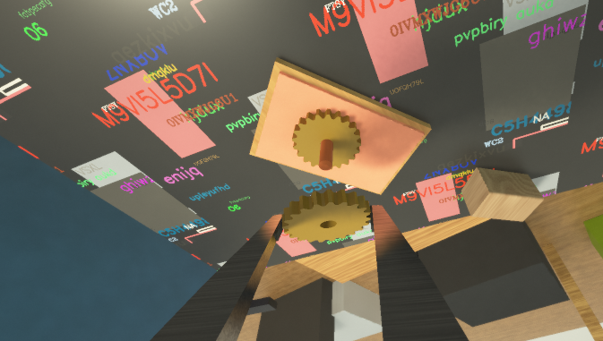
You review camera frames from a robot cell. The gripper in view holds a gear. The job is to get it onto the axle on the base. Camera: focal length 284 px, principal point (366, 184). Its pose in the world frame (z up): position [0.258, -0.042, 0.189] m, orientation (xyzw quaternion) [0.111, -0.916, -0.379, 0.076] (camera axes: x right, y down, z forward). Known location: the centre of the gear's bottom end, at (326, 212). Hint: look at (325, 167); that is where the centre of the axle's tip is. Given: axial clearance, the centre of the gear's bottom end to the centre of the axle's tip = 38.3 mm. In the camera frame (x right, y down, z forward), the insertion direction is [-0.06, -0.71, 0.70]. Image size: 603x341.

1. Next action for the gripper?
Tilt the gear's rear end 9° left and 11° towards the camera, pivoting on its leading end. Shift the gear 3 mm left and 1 mm towards the camera. Then guide it straight on.
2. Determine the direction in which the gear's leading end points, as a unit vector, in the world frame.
[0.18, -0.17, -0.97]
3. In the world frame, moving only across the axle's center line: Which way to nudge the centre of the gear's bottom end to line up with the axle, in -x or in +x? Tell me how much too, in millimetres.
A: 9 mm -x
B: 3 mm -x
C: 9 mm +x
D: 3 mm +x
D
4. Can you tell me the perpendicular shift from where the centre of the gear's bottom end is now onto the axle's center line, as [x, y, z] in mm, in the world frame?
[2.7, -0.5, 0.0]
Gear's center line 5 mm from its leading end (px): (327, 220)
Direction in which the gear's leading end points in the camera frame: [-0.19, -0.83, 0.53]
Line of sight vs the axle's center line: 42°
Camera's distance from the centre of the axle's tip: 19.5 cm
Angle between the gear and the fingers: 34°
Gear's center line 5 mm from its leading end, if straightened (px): (326, 219)
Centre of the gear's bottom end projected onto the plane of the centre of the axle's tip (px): (329, 168)
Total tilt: 14°
